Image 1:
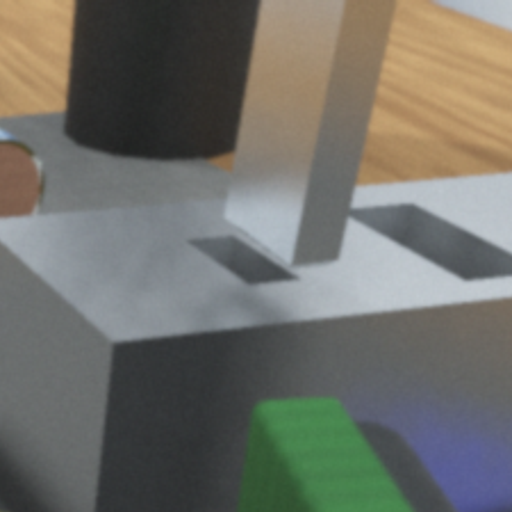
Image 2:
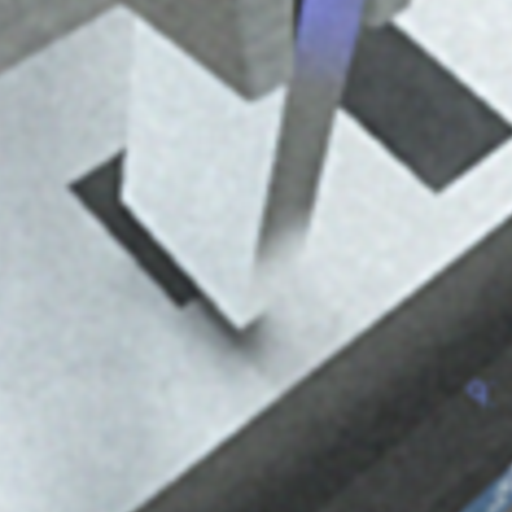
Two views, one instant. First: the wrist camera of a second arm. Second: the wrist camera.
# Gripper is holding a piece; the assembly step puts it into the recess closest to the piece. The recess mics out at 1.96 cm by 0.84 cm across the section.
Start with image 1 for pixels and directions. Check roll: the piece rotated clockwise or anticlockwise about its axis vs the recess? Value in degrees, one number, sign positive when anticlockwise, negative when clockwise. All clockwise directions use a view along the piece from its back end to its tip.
0

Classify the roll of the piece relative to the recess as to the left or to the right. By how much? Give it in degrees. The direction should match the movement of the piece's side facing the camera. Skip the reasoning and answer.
0°

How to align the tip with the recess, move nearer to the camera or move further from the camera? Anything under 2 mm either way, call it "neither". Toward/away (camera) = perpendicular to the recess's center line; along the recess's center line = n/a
further

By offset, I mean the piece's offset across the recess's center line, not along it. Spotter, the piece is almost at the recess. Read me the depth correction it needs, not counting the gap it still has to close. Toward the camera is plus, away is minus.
-6.6 mm

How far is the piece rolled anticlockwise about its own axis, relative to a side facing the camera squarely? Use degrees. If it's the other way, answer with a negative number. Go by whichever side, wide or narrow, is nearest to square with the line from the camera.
34

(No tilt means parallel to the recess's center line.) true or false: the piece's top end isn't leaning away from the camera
true

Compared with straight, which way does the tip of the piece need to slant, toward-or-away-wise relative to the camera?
Toward the camera
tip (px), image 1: (278, 244)
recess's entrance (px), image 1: (241, 259)
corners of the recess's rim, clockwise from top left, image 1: (184, 240), (233, 235), (301, 279), (249, 285)
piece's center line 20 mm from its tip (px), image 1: (306, 102)
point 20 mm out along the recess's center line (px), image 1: (262, 122)
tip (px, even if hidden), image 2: (206, 247)
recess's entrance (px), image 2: (152, 225)
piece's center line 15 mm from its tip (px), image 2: (219, 167)
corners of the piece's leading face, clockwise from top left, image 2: (135, 206), (176, 178), (280, 290), (239, 321)
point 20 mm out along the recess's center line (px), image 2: (157, 111)
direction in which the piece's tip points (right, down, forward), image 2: [-0.11, 0.66, 0.74]
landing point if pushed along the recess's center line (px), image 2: (204, 274)
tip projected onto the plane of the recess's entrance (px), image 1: (272, 277)
